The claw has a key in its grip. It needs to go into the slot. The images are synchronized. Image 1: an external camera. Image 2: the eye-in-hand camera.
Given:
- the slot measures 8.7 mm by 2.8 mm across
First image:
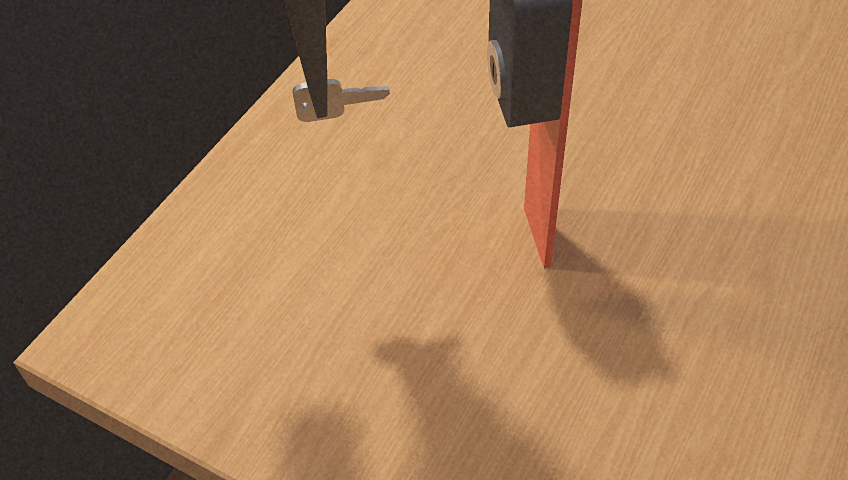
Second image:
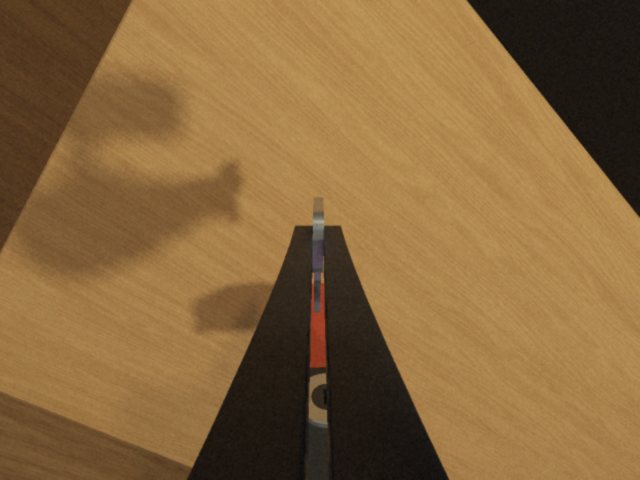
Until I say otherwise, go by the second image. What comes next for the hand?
Twist the key 3° anticlockwise, as seen from its back end. Move the key 4.4 mm to the right and 1.9 mm further from the camera. Then push it straight in.
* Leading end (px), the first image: (389, 90)
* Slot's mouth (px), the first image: (493, 69)
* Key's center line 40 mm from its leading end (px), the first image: (305, 102)
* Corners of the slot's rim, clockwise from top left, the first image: (493, 61), (494, 64), (493, 78), (492, 74)
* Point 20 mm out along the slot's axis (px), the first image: (452, 76)
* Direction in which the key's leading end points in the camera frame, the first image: [0.98, -0.16, 0.09]
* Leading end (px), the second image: (317, 310)
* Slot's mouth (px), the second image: (326, 396)
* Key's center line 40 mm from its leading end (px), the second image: (318, 217)
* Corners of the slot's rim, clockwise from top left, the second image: (322, 388), (328, 388), (330, 404), (324, 404)
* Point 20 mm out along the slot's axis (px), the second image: (327, 365)
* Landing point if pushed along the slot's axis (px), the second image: (316, 399)
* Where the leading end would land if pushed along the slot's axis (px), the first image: (495, 73)
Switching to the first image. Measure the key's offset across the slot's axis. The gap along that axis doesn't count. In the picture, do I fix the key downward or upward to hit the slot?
Fix it upward in the picture.
